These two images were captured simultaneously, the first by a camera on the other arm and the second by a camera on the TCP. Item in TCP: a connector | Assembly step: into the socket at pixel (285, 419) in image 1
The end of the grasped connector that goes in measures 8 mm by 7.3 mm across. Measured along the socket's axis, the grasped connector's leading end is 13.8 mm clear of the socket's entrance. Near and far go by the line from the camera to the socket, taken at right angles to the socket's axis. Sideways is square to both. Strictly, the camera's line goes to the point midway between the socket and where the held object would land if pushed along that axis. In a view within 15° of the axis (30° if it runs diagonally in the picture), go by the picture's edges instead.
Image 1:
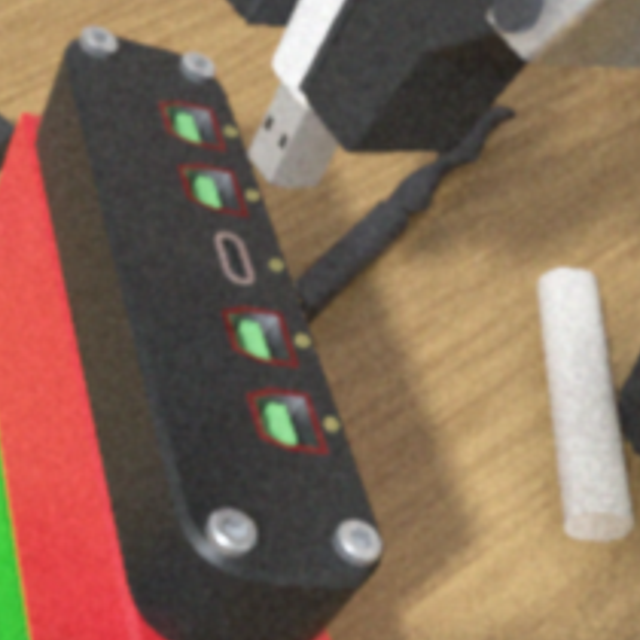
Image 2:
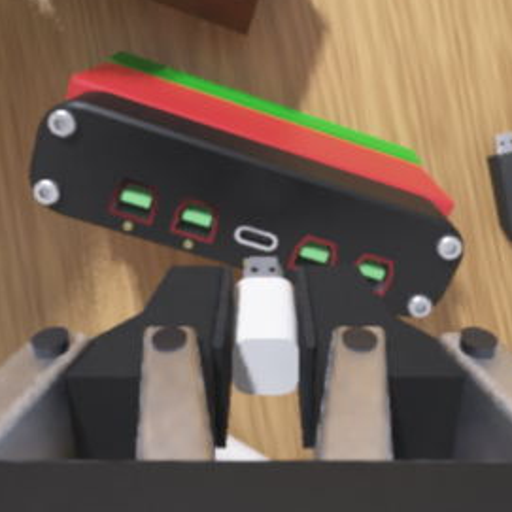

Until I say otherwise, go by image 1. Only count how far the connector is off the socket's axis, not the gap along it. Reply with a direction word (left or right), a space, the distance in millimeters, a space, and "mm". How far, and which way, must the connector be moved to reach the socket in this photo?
right 17.3 mm

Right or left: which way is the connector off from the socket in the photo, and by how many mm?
Left, 17.3 mm

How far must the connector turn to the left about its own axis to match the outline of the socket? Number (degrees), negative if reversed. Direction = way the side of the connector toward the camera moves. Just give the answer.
19

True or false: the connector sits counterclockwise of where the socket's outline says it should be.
True.

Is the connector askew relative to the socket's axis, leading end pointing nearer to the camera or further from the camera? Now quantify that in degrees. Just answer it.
Further, 1°

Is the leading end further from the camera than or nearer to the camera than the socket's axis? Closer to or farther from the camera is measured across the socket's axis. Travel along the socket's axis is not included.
Further

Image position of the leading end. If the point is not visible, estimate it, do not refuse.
[279, 168]

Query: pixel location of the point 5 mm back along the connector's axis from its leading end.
[295, 135]

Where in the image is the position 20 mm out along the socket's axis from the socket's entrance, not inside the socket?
[365, 302]

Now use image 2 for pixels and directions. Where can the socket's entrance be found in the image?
[135, 200]

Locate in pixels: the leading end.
[262, 272]

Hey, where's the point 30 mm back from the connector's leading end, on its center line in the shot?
[265, 366]

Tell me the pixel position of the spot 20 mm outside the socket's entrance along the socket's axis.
[109, 239]

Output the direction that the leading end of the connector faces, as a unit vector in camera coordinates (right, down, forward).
[-0.02, -0.29, 0.96]

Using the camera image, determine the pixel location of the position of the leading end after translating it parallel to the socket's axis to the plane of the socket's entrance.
[263, 242]

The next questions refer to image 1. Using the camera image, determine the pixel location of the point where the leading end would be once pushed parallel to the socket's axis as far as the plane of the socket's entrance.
[235, 249]

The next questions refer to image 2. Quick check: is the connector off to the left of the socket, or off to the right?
It's off to the right.
